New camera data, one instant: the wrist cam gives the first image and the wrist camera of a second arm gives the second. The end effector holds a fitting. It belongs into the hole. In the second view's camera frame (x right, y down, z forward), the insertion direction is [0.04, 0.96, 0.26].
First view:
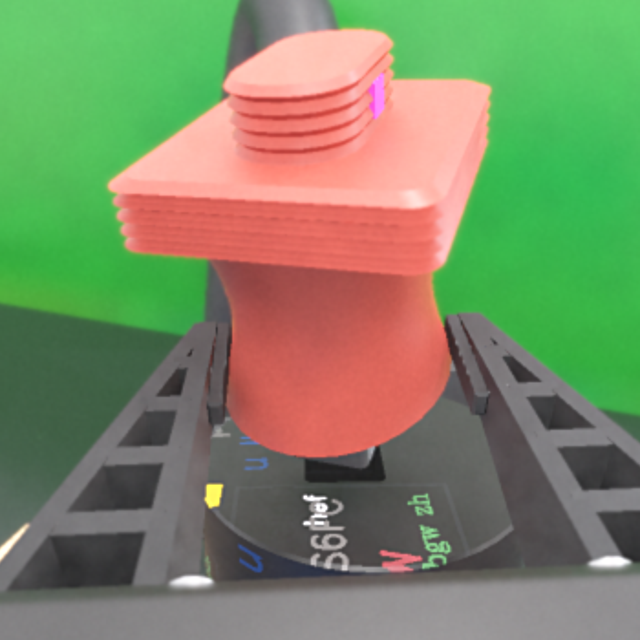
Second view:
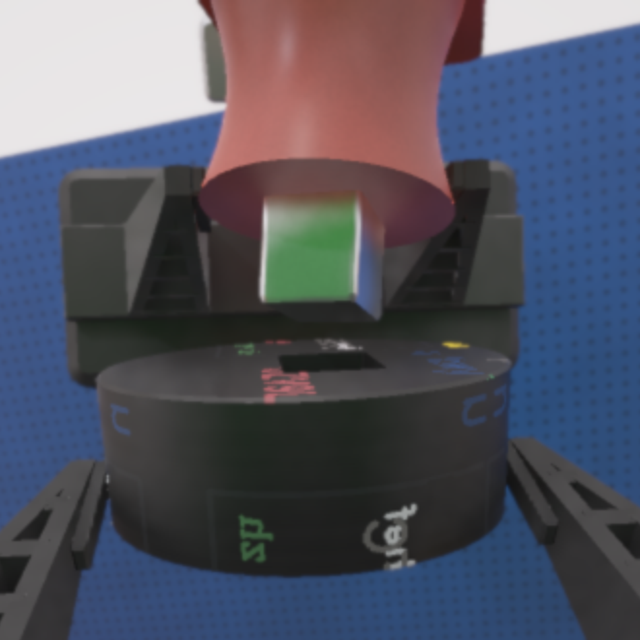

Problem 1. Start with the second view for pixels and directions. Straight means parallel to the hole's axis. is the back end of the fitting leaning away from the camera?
yes
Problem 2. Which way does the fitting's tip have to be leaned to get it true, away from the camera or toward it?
Away
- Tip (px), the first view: (344, 425)
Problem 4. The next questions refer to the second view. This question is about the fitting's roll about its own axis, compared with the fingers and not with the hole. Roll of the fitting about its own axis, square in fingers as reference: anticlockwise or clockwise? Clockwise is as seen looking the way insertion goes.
Clockwise
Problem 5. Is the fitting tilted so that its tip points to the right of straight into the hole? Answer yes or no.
no
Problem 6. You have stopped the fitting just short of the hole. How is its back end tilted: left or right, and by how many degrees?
Right, 4°
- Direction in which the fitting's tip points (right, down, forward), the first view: [0.09, 0.82, 0.57]
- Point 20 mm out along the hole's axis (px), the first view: (343, 363)
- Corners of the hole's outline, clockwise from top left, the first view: (303, 424), (374, 423), (386, 481), (304, 482)
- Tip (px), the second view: (323, 312)
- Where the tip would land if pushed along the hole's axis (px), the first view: (343, 458)
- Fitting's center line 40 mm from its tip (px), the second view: (333, 67)
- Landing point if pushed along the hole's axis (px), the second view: (325, 359)
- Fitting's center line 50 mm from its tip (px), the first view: (324, 189)
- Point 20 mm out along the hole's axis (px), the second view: (324, 235)
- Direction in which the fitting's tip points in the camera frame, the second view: [-0.04, 1.00, 0.05]
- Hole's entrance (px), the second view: (327, 361)
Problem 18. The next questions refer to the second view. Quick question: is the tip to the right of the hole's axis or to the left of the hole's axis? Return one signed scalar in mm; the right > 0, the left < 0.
-0.4
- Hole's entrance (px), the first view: (342, 450)
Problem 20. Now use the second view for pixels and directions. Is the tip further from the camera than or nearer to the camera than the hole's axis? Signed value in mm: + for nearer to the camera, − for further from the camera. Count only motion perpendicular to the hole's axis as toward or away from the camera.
-3.1
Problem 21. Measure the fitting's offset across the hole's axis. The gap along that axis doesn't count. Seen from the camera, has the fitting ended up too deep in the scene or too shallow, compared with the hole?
Too deep
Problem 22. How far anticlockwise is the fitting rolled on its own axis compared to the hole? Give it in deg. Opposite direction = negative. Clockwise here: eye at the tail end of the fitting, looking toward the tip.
-20
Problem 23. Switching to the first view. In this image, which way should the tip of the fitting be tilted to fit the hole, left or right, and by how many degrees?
Left, 4 degrees
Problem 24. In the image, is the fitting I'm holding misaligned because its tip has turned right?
Yes
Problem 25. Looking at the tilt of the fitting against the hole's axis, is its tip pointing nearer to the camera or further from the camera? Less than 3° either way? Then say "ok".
Further
